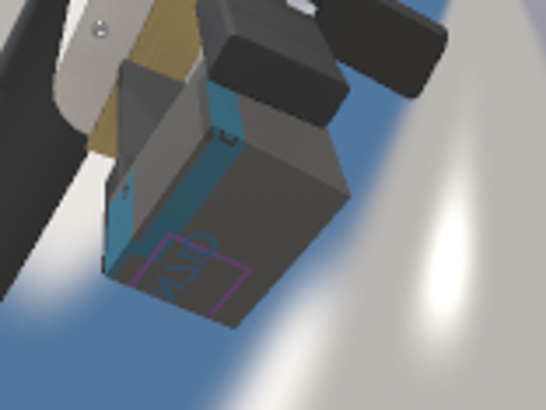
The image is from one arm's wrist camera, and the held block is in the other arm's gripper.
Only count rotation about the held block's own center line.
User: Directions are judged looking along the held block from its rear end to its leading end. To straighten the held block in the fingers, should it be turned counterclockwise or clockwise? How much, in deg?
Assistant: 5.2° clockwise
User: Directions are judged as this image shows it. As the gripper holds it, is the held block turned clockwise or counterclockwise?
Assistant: Clockwise
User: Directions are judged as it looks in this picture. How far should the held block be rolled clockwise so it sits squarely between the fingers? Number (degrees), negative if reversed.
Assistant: -5.2
